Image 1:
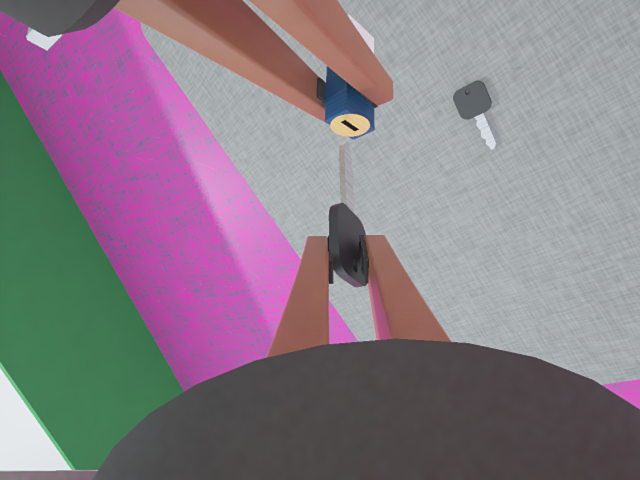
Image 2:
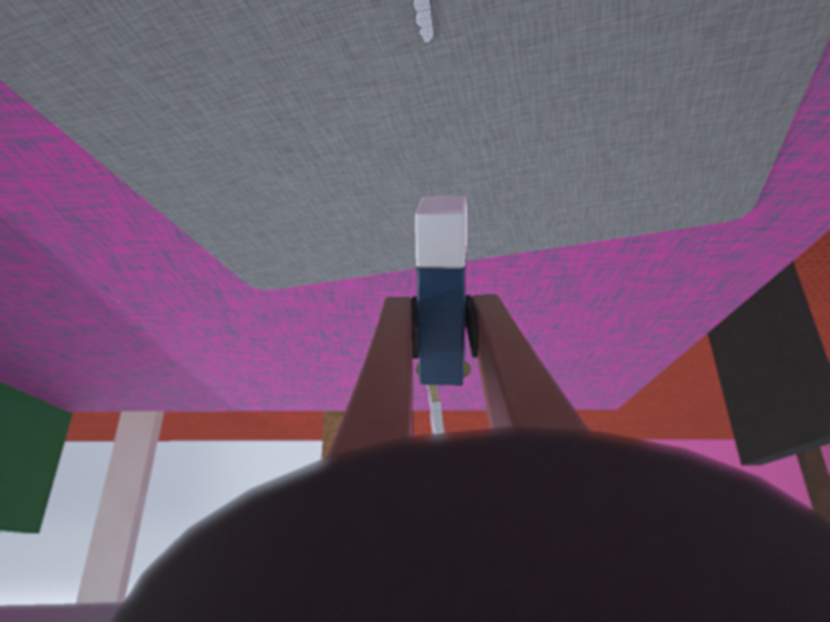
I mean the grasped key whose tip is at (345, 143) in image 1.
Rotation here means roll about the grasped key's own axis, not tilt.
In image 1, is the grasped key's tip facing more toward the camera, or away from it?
away

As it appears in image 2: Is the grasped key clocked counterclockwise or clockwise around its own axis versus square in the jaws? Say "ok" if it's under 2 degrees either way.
clockwise

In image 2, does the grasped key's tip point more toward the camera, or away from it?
toward

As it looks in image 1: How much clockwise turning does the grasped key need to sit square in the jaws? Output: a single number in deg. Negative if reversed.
25.8
